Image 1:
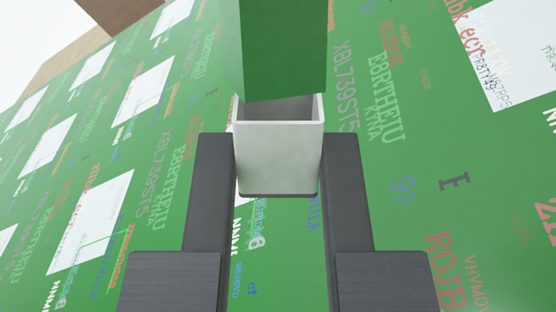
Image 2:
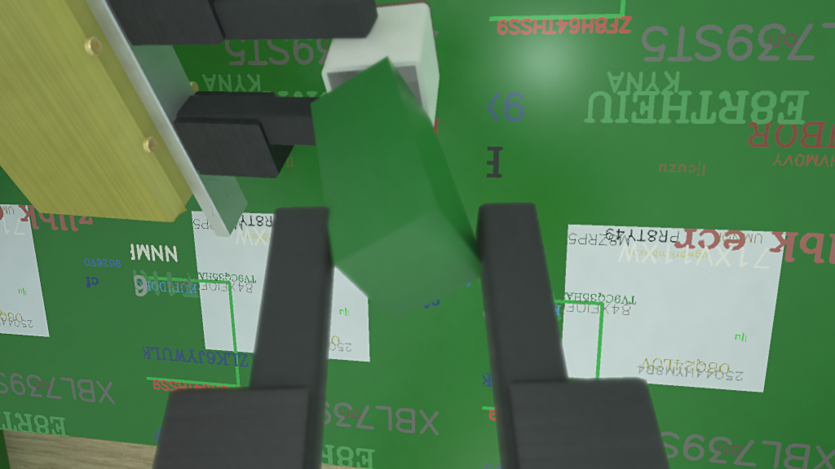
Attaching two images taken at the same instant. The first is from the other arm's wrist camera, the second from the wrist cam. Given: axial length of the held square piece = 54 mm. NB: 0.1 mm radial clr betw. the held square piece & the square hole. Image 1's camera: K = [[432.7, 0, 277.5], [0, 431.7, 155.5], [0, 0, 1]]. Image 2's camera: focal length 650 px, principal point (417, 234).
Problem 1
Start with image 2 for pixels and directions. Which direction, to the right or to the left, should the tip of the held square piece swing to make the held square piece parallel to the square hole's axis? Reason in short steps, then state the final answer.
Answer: Tip at (372, 111)
50 mm back along its center line: (410, 253)
If it were straight, that would be at (339, 267)
The difference has a component of 65.9 px to the right
At about 5.14 px/mm, that's 65.9 / 5.14 = 12.8 mm
Its rear end leans asin(12.8 / 50) = 15° that way, so its tip points to the left
So: Right
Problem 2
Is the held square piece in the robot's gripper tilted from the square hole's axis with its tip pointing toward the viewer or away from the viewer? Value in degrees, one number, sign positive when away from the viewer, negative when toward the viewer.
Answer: +7
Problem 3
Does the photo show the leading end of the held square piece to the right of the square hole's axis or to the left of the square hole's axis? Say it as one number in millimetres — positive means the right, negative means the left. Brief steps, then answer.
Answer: Tip at (372, 111), square hole at (379, 106)
Gap along the axis ≈ 4.2 mm
Pushed straight in, it lands at (374, 101)
Its miss has a component of 5.4 px to the left
Scale that way ≈ 3.98 px/mm
Offset = 5.4 / 3.98 = 1.4 mm
So: -1.4
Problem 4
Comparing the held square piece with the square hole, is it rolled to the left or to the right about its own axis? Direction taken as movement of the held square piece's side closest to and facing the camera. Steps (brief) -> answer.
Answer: Across its tip, its midline runs from (335, 133) to (410, 89)
Matched to the square hole, that would run from (329, 122) to (415, 101)
So it's rolled about 20° to the left
So: Left
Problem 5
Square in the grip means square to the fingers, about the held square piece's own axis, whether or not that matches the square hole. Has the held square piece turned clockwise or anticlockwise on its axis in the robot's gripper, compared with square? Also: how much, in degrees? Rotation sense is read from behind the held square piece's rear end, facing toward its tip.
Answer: Anticlockwise, 29 degrees
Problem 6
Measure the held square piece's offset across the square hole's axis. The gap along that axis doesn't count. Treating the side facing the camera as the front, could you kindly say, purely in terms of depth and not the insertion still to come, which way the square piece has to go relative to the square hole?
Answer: Toward the back
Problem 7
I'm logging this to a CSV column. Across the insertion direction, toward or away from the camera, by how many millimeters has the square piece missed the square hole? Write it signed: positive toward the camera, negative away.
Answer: 1.1
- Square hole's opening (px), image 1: (278, 96)
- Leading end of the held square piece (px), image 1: (272, 85)
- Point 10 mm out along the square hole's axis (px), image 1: (278, 65)
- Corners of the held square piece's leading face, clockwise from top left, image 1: (224, 79), (294, 70), (325, 92), (245, 103)
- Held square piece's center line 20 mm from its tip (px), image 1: (270, 9)
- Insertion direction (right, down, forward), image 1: [0.00, 0.73, 0.69]
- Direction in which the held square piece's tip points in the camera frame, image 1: [0.02, 0.89, 0.45]
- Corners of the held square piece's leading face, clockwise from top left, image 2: (310, 103), (387, 55), (430, 119), (359, 161)
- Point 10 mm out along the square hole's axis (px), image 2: (374, 131)
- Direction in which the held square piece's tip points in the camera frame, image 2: [-0.19, -0.68, 0.71]
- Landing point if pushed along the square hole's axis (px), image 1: (272, 98)
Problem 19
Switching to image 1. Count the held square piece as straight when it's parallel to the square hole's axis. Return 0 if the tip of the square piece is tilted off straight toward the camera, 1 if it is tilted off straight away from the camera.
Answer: 0
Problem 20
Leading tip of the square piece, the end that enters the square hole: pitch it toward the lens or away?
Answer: Away
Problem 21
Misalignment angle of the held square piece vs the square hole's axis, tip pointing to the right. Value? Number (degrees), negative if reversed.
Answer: +1
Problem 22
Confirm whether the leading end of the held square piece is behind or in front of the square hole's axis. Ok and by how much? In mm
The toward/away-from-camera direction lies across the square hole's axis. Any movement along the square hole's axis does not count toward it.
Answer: In front, 0.8 mm
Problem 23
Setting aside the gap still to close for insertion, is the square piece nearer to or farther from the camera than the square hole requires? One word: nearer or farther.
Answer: nearer
